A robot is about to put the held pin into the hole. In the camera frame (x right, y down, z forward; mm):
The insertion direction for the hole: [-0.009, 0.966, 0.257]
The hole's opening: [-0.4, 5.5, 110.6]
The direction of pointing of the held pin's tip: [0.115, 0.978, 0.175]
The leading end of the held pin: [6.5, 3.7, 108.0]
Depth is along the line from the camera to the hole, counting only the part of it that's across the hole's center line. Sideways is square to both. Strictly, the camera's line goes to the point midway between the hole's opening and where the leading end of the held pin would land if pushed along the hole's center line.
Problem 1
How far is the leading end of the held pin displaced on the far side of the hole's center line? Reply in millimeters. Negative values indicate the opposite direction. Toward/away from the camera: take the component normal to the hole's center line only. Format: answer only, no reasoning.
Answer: -1.9

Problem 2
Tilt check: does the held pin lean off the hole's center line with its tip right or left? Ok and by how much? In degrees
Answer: Right, 7 degrees

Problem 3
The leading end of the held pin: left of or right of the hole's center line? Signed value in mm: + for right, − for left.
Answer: 6.9

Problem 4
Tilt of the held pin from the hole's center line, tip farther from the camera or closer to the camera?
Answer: Closer
